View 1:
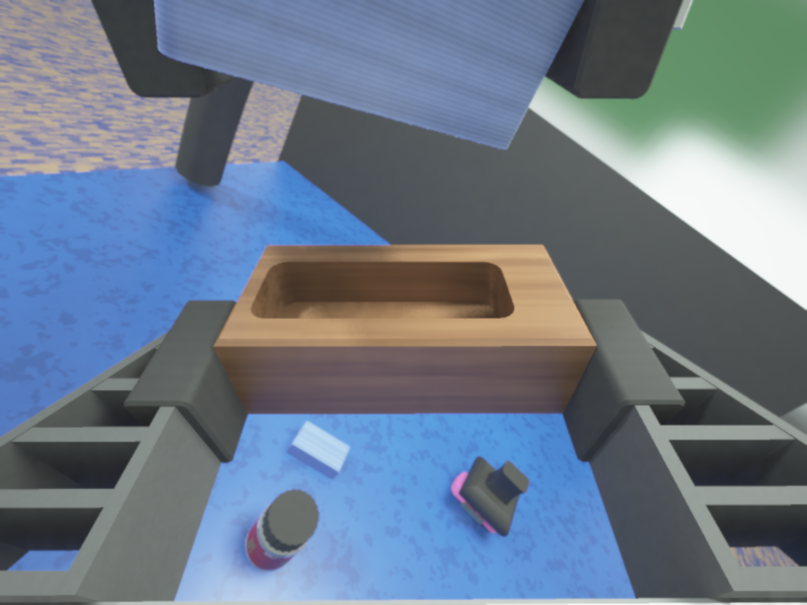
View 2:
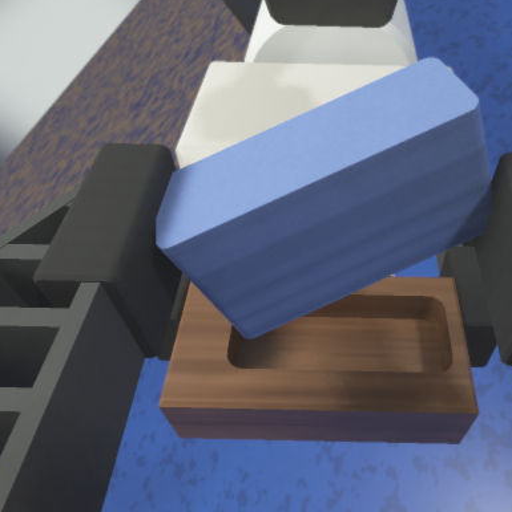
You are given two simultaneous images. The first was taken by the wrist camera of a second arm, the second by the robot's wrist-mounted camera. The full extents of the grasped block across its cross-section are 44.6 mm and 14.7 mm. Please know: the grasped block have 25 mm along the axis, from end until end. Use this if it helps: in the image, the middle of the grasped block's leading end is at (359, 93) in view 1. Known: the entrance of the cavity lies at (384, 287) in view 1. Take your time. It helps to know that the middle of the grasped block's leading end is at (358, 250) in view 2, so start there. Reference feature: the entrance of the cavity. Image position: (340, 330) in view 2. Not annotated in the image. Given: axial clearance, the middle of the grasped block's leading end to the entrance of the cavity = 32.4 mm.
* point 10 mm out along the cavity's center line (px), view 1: (382, 242)
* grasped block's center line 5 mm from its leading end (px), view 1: (369, 51)
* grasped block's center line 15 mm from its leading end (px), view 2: (329, 192)
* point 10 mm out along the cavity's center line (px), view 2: (341, 307)
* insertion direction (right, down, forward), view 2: [-0.02, 0.71, 0.70]
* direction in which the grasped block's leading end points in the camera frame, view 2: [0.31, 0.69, 0.65]
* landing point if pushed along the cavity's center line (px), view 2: (350, 337)
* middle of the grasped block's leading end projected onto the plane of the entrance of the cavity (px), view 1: (373, 282)

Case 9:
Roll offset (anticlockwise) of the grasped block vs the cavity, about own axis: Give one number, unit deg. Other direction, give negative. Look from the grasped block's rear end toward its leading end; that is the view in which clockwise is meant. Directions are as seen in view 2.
18

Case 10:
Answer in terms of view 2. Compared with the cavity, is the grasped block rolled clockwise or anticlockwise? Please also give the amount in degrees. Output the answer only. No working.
anticlockwise, 18°

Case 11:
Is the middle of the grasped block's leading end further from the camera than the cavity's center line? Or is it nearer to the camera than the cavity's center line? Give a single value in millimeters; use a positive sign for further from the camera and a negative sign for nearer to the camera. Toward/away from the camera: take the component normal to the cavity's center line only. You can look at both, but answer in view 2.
-1

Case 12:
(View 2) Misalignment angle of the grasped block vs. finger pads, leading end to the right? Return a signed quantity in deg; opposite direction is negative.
19

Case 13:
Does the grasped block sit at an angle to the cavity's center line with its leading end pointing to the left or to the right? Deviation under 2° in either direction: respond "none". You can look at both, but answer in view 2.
right

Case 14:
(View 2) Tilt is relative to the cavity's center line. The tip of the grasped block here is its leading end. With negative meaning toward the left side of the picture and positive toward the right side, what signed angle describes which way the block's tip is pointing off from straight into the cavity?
+19°

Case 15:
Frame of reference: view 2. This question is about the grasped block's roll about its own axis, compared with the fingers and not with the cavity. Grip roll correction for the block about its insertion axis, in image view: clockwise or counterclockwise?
clockwise

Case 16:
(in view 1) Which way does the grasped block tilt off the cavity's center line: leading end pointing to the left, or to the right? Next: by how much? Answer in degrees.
left, 19°

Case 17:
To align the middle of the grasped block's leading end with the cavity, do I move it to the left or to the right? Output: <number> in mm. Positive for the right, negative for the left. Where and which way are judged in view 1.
2

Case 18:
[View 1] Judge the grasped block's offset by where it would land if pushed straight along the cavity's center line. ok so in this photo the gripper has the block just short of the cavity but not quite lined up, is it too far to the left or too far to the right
too far to the left
